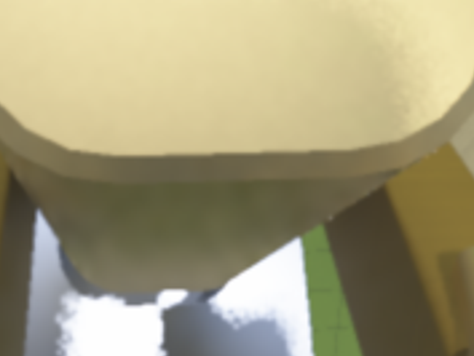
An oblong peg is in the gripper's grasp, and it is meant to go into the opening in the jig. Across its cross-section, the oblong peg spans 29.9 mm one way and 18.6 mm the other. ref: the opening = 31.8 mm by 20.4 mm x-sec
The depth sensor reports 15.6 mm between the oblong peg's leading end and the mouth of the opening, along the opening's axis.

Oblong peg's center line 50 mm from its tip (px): (178, 170)
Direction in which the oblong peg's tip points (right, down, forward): [0.01, 0.30, 0.95]

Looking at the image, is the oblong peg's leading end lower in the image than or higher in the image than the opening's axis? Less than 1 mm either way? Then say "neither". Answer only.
neither

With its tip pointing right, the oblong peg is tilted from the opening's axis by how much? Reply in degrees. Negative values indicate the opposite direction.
4

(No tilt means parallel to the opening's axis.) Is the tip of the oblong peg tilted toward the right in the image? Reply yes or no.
yes

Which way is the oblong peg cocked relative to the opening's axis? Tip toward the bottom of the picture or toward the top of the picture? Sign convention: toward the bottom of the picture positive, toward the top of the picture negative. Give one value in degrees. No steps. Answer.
0
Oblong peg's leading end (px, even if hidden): (161, 231)
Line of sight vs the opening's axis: 9°
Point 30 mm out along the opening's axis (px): (172, 220)

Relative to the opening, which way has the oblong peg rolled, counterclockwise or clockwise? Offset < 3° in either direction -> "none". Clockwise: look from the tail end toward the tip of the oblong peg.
none

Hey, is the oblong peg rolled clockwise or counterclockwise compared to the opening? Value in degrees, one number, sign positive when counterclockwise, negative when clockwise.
-1
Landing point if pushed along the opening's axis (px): (150, 243)
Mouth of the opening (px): (150, 245)
